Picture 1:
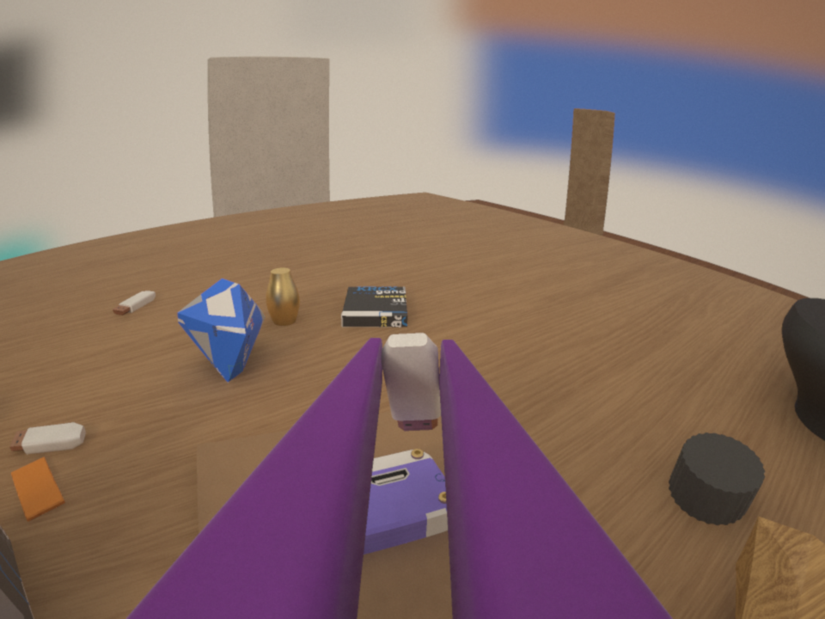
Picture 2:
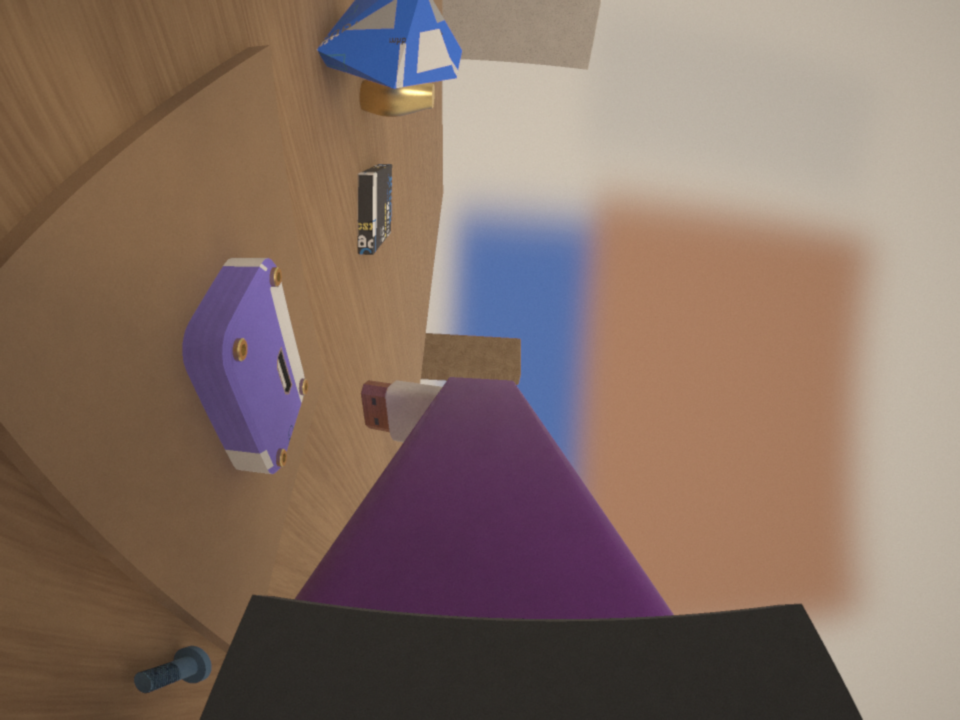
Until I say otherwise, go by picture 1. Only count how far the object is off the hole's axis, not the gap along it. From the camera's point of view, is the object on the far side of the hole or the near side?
The far side

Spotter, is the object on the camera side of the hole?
No

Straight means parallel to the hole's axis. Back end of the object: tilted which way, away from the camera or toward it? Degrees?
Toward the camera, 20.5°

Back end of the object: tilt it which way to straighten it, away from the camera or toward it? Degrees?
Away from the camera, 20.5°

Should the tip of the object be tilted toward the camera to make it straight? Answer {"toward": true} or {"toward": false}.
{"toward": true}

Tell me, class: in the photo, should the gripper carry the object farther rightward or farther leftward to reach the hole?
It should carry it farther leftward.

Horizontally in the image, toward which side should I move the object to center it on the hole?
The left.

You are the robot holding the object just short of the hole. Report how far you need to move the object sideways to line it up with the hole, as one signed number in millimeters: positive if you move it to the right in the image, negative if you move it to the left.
-10 mm

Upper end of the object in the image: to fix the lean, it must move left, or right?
right

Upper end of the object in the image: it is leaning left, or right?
left

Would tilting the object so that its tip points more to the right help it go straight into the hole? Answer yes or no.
no

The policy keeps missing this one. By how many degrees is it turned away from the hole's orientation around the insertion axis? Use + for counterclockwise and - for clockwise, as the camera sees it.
-22.6°

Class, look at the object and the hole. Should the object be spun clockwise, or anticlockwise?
anticlockwise

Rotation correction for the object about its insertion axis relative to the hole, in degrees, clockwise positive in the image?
-22.6
